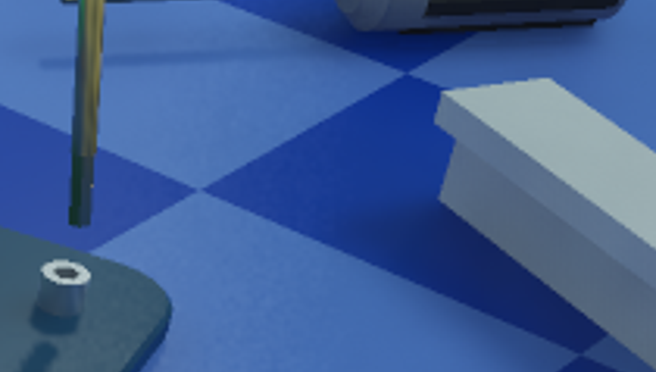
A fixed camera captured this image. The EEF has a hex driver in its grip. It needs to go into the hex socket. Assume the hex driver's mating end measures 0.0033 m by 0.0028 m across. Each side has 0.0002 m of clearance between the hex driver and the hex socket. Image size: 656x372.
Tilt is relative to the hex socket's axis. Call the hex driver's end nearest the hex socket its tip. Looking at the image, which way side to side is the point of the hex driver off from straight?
Right
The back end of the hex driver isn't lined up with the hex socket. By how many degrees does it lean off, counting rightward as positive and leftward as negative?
-8°
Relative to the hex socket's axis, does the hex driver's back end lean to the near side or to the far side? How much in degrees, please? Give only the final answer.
Far side, 4°
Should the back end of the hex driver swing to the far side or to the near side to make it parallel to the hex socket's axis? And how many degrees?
Near side, 4°
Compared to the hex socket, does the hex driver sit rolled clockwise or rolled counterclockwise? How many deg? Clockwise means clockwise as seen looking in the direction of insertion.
Can't tell exactly from this view: probably between 9° clockwise and 48° counterclockwise. I'd look again from closer, or from another side.
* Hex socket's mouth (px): (66, 272)
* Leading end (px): (79, 223)
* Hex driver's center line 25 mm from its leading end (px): (89, 41)
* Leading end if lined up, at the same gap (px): (76, 227)
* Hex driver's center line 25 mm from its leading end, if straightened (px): (116, 49)
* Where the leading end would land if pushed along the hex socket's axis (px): (70, 269)
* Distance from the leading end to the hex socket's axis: 1.3 mm
